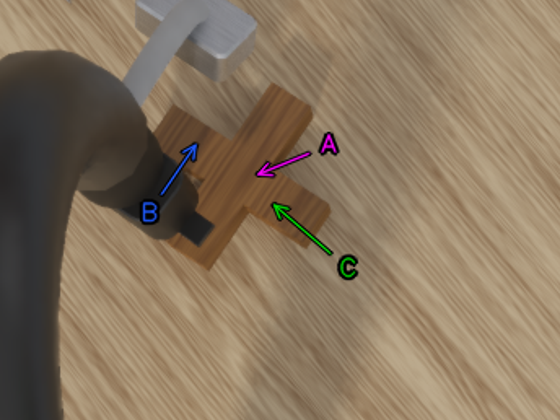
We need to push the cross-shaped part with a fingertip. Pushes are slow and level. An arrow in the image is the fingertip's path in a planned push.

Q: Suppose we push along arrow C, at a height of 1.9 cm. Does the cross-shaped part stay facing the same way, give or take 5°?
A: Yes
